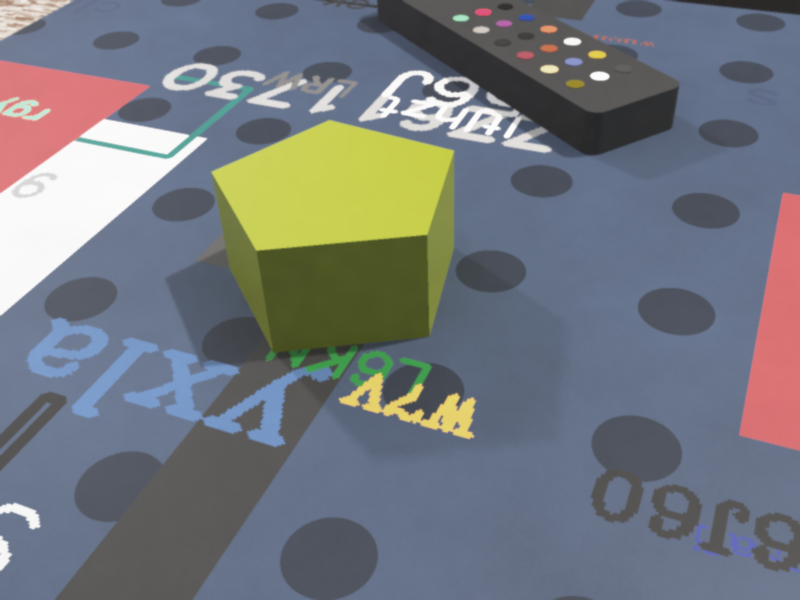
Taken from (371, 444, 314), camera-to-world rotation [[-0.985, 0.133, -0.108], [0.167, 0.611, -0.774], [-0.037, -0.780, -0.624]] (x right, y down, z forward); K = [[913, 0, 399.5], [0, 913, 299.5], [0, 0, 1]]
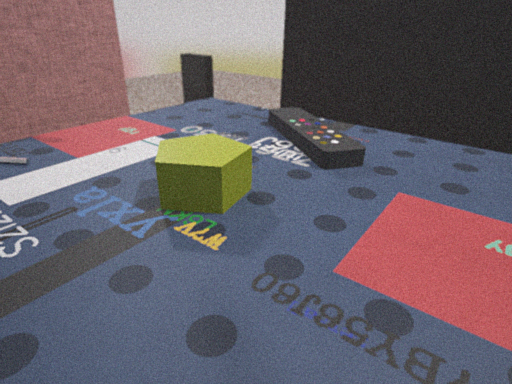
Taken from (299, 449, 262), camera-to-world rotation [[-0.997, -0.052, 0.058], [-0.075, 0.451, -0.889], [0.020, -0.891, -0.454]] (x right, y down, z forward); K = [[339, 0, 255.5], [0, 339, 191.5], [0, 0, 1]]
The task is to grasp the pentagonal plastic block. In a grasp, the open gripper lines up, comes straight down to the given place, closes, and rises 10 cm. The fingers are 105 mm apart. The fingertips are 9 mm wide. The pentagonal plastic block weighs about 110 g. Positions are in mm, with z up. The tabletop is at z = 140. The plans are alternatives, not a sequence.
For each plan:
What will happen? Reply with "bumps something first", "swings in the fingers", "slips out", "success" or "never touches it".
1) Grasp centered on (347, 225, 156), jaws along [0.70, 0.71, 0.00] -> success
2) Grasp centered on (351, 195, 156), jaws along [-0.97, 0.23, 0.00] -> success
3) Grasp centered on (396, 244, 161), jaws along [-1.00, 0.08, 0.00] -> bumps something first
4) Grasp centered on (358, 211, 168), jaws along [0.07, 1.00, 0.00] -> success
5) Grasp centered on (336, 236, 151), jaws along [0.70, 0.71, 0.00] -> slips out
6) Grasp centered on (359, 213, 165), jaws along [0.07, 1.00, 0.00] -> success
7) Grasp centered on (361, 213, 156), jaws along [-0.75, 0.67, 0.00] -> success
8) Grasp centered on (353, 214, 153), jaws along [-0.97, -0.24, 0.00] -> success
